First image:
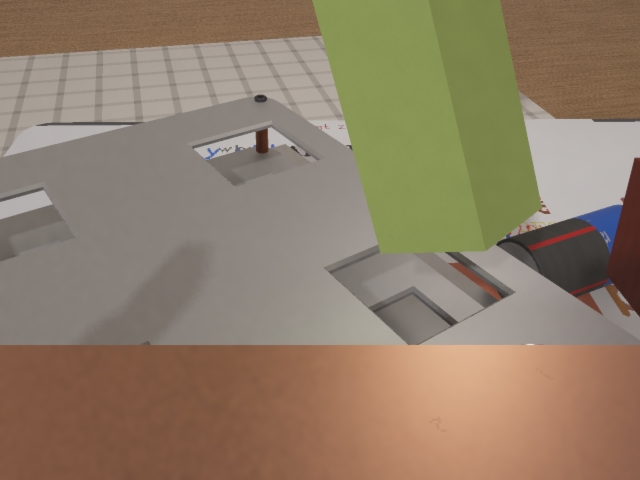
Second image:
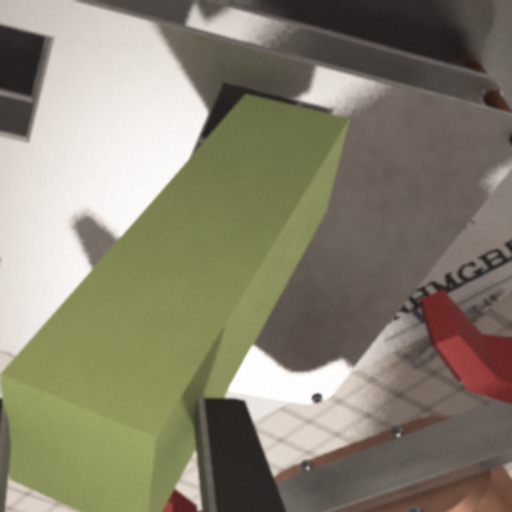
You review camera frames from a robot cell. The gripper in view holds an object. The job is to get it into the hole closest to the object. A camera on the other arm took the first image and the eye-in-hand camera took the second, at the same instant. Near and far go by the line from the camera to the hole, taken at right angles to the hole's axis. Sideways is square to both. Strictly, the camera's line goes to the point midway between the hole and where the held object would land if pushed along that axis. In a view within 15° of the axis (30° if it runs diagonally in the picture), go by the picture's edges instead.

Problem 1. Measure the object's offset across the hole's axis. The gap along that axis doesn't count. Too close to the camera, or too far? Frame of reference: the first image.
Too far.
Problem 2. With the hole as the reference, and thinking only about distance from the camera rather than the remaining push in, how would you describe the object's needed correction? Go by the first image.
Closer to the camera
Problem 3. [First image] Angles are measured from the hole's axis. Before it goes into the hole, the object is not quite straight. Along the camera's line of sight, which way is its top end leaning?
Away from the camera
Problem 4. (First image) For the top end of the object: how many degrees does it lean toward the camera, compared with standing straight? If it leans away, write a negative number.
-18°
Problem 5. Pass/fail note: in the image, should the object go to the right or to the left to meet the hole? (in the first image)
To the left
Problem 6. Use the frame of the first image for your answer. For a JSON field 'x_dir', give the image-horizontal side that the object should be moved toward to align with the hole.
left
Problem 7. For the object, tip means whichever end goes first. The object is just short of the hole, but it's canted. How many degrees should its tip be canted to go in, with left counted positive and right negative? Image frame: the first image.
+22°
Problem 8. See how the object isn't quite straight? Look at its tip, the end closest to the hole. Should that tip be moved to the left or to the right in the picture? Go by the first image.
Left
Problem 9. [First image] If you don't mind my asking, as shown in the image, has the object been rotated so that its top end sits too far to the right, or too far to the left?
Its top end sits 22° too far to the left.
